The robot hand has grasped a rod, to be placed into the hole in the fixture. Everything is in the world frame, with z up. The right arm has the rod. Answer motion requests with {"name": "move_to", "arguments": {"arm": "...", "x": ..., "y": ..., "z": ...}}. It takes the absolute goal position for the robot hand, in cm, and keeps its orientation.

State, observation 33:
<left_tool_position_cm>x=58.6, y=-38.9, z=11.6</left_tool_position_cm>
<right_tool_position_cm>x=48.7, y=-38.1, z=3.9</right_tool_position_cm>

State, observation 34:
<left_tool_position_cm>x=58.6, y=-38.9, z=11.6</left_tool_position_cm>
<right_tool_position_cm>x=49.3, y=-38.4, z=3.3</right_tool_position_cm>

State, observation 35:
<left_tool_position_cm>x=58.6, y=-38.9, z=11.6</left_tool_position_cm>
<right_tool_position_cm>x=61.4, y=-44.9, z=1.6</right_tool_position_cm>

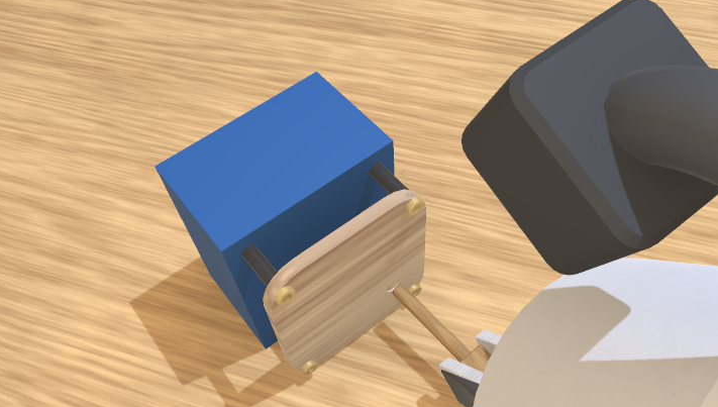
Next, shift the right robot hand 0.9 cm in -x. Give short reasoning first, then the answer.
Now at x=61.4, y=-44.9, z=1.6
Move by x=-0.9, y=0.0, z=0.0
x: 61.4 - 0.9 = 60.5
y: -44.9 + 0.0 = -44.9
z: 1.6 + 0.0 = 1.6
Answer: {"name": "move_to", "arguments": {"arm": "right", "x": 60.5, "y": -44.9, "z": 1.6}}
